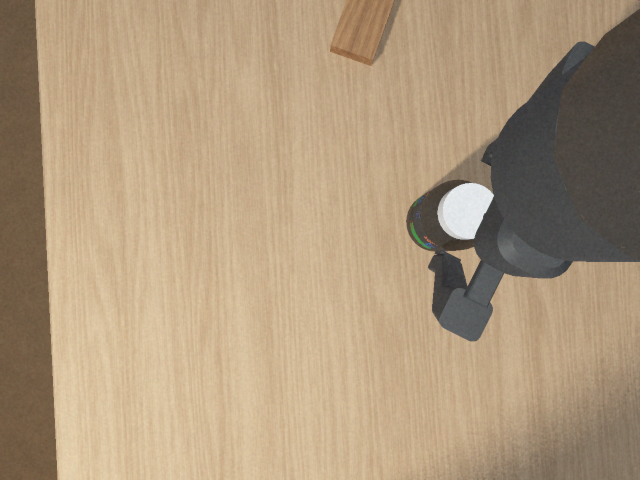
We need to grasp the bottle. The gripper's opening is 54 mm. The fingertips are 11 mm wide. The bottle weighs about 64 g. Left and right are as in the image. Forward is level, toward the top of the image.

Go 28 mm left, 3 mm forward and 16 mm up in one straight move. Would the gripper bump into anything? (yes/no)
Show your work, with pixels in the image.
Path of the gripper's tip: (467, 210) to (421, 202)
Height above the table: 67 mm to 83 mm
Nothing is in the way.
Answer: no
